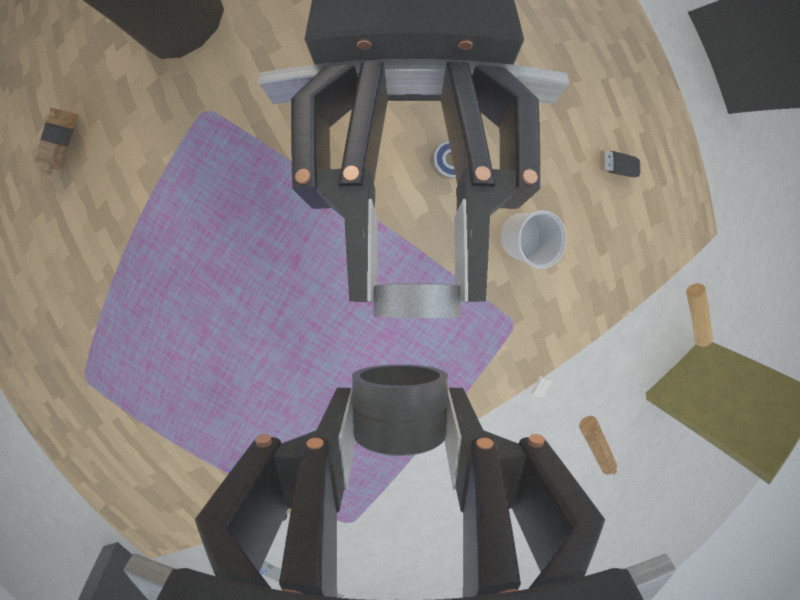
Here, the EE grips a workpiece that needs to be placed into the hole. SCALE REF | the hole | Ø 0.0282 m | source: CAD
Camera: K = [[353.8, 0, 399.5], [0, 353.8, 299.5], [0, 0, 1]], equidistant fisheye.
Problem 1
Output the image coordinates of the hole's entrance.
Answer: [400, 374]

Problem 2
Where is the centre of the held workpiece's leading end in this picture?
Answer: [417, 316]

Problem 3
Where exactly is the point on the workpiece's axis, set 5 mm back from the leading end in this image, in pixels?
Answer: [417, 300]

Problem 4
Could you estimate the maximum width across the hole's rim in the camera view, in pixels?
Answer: 80 px

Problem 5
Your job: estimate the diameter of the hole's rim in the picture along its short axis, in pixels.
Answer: 20 px

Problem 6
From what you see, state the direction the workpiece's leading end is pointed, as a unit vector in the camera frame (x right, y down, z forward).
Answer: [0.00, 1.00, -0.01]

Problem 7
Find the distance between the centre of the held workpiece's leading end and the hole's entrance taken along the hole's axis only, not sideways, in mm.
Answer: 21 mm

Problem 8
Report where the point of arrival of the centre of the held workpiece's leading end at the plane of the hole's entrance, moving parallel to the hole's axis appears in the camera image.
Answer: [416, 381]

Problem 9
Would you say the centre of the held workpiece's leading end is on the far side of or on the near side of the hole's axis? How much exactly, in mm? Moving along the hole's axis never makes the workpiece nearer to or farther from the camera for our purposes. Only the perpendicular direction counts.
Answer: near side, 9 mm

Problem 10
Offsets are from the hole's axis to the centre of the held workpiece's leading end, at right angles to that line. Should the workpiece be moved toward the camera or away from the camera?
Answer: away from the camera

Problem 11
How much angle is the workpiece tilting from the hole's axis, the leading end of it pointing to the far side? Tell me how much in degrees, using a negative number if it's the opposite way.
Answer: -3

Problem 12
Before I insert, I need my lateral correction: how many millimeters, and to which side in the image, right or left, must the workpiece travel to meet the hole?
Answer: 6 mm, left
